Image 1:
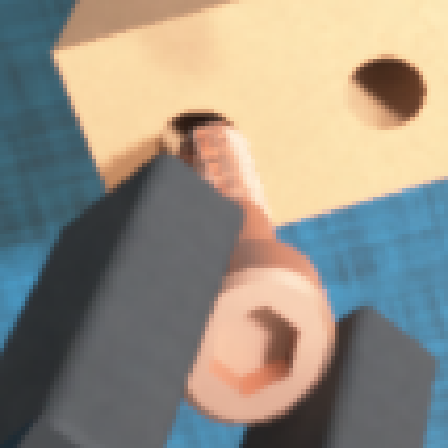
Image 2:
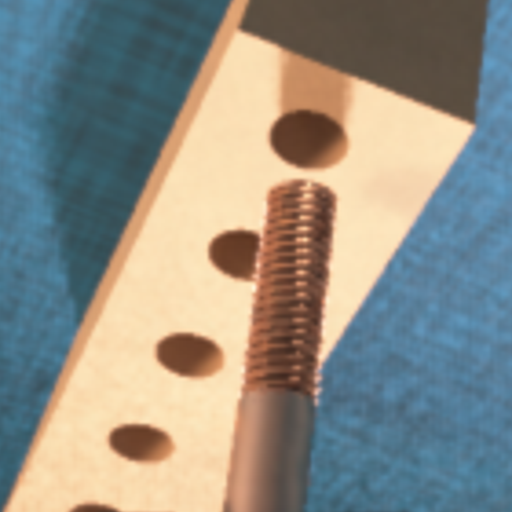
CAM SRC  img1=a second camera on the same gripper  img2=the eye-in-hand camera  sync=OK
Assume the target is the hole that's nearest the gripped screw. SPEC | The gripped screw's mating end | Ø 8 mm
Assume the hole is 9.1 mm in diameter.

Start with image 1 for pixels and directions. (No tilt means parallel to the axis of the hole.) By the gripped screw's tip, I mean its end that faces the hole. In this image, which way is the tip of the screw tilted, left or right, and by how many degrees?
Left, 8.0 degrees

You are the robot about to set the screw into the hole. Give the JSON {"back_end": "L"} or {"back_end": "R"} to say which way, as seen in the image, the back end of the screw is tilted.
{"back_end": "R"}

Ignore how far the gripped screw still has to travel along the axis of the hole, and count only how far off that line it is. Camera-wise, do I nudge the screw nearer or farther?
farther

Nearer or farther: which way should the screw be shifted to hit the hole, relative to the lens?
Farther

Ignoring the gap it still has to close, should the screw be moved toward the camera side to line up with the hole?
No

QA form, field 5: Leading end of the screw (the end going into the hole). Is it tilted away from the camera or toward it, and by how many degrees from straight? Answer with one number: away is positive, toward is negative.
15.9°

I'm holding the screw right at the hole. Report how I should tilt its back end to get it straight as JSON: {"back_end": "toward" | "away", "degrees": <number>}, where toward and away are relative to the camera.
{"back_end": "away", "degrees": 15.9}

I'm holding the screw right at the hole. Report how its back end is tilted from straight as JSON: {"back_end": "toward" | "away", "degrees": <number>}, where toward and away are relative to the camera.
{"back_end": "toward", "degrees": 15.9}

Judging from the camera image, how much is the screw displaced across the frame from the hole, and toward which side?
1.7 mm toward the right

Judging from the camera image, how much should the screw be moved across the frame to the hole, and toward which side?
1.7 mm toward the left

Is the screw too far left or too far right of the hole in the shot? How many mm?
Right, 1.7 mm
